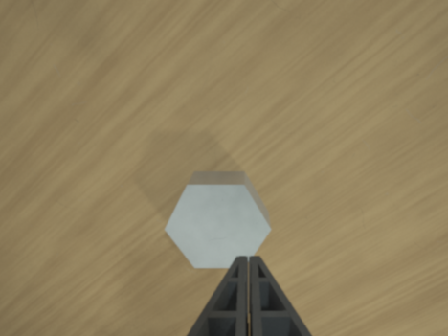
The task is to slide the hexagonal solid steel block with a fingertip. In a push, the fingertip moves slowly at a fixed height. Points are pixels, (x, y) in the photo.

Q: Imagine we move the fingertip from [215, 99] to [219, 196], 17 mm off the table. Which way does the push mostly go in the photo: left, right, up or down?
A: down

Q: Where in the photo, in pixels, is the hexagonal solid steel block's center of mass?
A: [219, 220]

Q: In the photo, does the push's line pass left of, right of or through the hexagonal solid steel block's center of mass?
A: Through it

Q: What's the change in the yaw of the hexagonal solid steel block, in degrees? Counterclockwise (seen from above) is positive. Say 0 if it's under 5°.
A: 0
